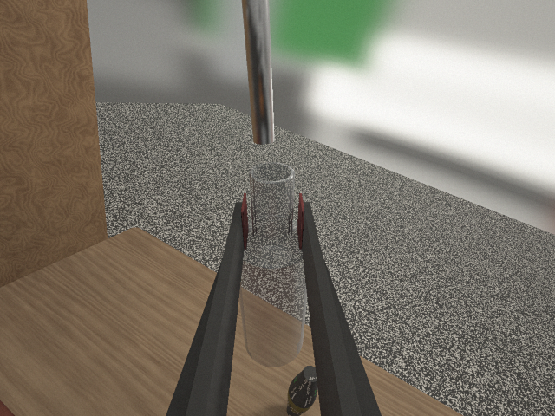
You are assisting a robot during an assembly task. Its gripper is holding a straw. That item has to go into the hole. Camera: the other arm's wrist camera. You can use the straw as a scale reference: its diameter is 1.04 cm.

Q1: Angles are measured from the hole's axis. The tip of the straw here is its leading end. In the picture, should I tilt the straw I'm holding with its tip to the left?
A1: Yes
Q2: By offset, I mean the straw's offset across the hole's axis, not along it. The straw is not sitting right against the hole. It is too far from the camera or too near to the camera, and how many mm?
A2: Too far from the camera, by 31.7 mm.
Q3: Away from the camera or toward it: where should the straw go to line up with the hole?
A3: Toward it
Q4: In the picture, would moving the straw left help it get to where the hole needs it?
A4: No
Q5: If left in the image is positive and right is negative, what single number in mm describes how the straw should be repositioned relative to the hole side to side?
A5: -3.3 mm
